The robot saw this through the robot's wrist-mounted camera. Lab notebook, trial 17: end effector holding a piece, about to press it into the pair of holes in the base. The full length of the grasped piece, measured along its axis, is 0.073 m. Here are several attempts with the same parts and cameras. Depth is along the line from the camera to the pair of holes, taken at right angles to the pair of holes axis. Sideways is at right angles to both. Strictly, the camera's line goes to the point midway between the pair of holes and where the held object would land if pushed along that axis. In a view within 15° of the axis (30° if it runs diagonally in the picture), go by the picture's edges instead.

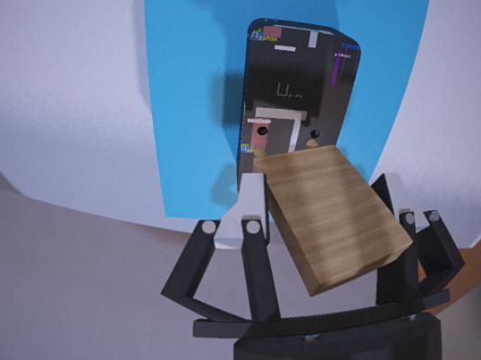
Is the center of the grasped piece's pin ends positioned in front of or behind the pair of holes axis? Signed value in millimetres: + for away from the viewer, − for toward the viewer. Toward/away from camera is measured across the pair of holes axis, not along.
0.2
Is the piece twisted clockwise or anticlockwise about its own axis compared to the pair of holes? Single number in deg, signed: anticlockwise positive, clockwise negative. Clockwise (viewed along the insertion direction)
3

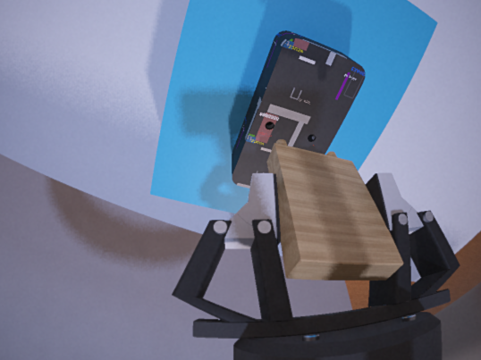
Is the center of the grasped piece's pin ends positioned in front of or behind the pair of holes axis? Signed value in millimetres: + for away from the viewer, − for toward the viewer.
-5.3
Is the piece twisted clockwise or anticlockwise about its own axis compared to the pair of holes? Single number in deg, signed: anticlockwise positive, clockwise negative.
3

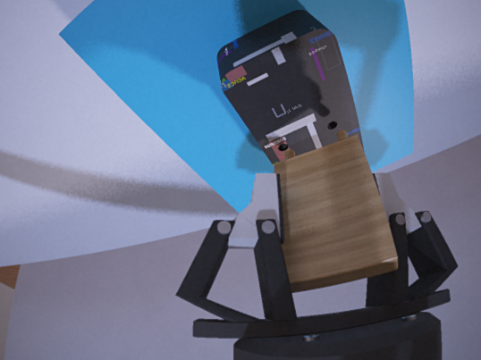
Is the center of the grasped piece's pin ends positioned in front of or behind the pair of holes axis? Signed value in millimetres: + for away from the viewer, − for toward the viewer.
-0.1
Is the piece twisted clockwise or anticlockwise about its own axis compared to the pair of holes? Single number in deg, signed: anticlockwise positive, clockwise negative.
2

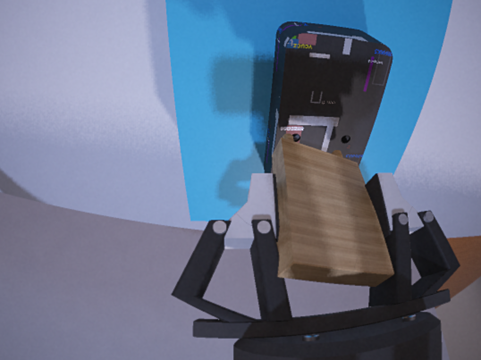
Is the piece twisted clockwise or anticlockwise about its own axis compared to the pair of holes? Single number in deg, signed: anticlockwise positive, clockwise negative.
-16
